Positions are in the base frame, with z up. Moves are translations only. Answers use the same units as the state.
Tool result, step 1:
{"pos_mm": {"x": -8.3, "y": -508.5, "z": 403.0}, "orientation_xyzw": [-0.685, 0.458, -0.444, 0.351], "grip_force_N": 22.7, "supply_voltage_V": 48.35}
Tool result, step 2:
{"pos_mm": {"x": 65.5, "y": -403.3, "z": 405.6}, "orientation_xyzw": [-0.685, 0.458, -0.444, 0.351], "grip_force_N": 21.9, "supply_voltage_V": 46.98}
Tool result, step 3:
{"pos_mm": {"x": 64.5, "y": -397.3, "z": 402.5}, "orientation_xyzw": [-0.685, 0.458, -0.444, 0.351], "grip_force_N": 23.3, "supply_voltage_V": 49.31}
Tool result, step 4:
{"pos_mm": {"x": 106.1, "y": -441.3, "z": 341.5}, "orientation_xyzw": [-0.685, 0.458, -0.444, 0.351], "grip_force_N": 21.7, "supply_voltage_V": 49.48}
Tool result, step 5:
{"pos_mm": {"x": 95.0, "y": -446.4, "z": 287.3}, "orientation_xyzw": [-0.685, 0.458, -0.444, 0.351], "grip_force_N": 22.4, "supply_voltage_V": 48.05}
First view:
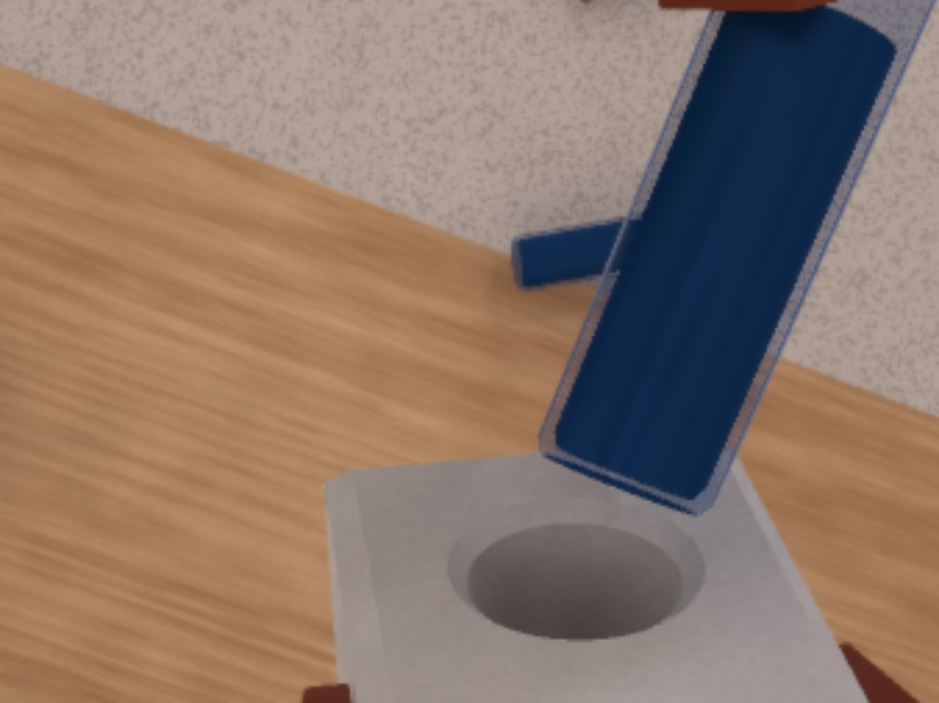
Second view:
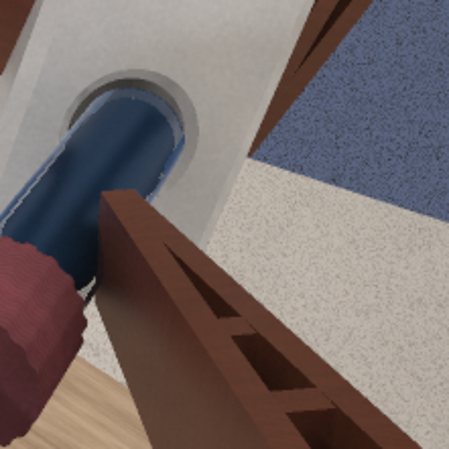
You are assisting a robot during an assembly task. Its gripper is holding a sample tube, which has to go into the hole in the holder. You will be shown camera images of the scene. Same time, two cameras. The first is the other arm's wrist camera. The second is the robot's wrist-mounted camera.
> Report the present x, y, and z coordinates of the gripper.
{"x": 95.0, "y": -446.4, "z": 287.3}
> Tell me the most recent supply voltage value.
48.05 V
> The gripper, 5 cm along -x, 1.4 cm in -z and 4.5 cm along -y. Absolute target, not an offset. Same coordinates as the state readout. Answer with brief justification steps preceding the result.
Now at {"x": 95.0, "y": -446.4, "z": 287.3}
Move by {"x": -50.0, "y": -45.0, "z": -14.0}
x: 95.0 - 50.0 = 45.0
y: -446.4 - 45.0 = -491.4
z: 287.3 - 14.0 = 273.3
Answer: {"x": 45.0, "y": -491.4, "z": 273.3}
